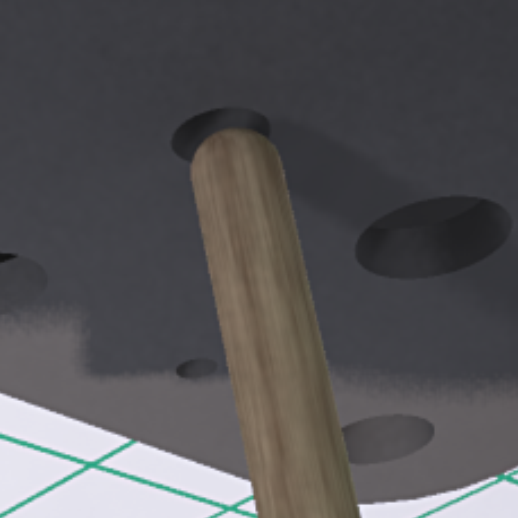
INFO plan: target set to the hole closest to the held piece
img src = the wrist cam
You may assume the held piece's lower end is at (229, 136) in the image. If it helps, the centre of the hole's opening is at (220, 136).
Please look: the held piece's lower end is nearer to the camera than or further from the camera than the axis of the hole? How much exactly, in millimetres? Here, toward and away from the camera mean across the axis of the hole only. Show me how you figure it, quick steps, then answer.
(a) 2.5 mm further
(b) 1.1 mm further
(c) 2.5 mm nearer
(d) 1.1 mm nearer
Tip at (229, 136), hole at (220, 136)
Gap along the axis ≈ 1.8 mm
Pushed straight in, it lands at (225, 118)
Its miss has a component of 16.9 px nearer to the camera
Scale that way ≈ 6.75 px/mm
Offset = 16.9 / 6.75 = 2.5 mm
Answer: c
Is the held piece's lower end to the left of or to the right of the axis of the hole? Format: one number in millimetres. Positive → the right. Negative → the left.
0.7
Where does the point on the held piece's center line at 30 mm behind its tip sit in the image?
(299, 473)
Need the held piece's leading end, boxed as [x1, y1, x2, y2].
[208, 124, 249, 147]
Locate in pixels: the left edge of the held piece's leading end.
(208, 140)
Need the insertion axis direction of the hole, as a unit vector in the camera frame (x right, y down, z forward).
[-0.07, -0.83, 0.56]
